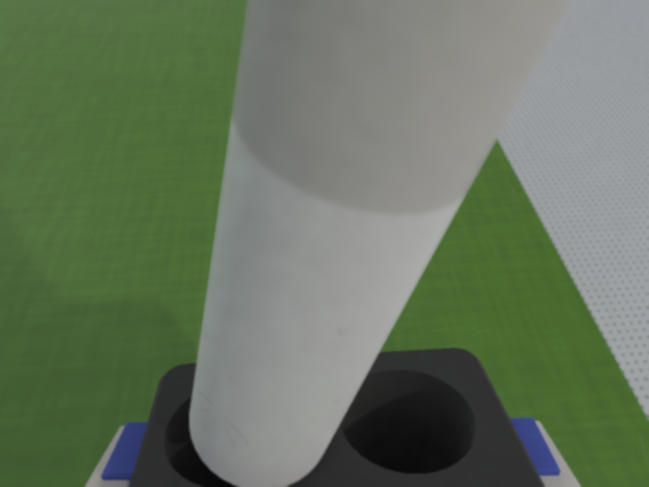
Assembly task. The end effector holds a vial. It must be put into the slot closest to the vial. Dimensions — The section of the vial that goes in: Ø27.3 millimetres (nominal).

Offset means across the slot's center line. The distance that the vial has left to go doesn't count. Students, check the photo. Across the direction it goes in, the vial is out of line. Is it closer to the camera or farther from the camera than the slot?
Closer
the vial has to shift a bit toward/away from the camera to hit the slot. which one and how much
away, 3.8 mm
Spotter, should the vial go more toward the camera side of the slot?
No
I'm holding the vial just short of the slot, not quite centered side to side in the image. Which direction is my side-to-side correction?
Leftward.
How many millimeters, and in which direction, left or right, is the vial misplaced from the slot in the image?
5.1 mm, right
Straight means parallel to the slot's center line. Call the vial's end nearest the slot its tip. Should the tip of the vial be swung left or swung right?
It should be swung right.
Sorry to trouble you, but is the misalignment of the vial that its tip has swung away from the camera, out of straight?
Yes
